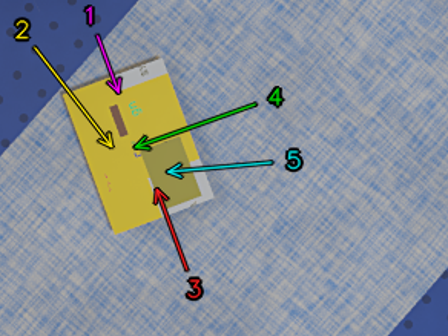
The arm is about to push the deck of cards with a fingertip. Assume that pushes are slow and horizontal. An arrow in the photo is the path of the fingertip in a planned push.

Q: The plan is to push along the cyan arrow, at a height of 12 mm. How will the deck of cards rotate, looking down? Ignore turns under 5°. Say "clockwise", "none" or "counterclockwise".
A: clockwise
